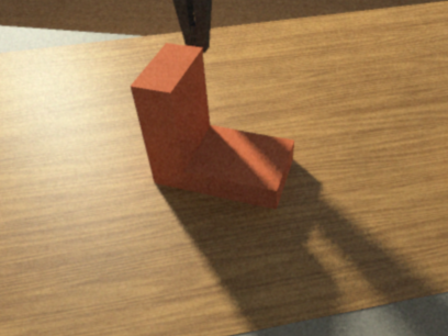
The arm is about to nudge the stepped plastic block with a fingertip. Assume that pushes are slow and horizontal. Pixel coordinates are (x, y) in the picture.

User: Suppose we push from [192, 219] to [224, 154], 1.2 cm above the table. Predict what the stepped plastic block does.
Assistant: It slides, and turns counterclockwise by about 20° (seen from above).
